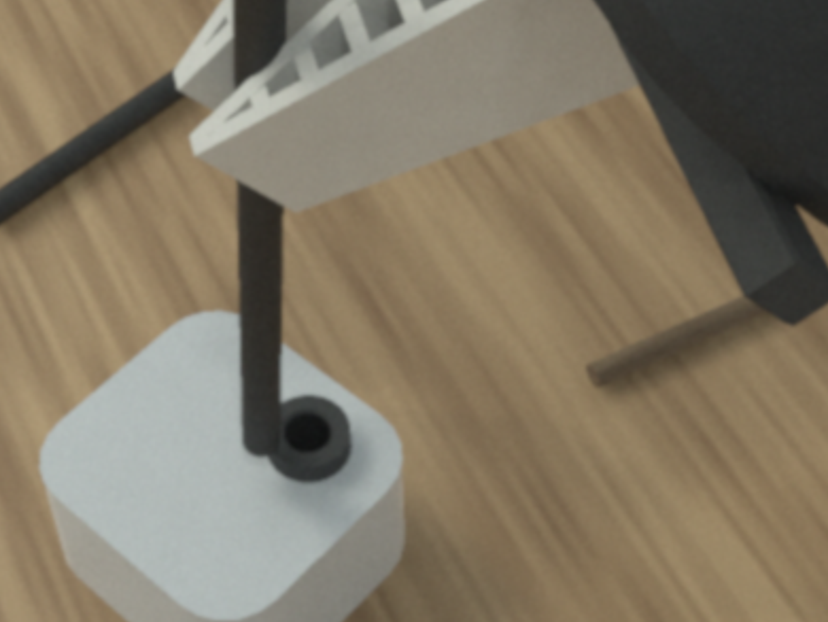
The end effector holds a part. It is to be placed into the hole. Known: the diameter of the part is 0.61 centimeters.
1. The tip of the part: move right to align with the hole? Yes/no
yes
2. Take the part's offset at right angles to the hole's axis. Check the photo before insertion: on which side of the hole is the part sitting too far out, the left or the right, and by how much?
The left, 7 mm
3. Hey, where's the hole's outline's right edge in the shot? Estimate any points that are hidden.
(331, 428)
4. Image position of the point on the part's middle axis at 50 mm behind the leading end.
(260, 272)
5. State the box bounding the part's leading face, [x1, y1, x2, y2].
[241, 422, 280, 457]
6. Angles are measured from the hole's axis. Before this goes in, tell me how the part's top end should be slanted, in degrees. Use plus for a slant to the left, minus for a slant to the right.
+3°
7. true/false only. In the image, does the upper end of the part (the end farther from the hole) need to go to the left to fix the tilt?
true
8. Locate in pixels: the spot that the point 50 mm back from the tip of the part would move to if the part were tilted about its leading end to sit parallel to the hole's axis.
(235, 237)
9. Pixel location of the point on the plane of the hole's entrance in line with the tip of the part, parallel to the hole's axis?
(262, 450)
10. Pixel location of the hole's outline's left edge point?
(284, 433)
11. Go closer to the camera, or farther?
Farther.
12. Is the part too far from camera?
No
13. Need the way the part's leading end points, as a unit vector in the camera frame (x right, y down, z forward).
[0.01, 0.59, 0.81]
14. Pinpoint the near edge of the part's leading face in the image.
(262, 457)
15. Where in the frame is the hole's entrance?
(307, 430)
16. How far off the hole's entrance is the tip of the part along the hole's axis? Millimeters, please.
3 mm
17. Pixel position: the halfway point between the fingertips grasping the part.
(234, 142)
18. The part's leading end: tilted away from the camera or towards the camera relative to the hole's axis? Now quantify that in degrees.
away, 7 degrees
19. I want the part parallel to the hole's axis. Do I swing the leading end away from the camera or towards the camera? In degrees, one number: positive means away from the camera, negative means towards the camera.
-7
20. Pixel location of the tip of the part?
(261, 439)
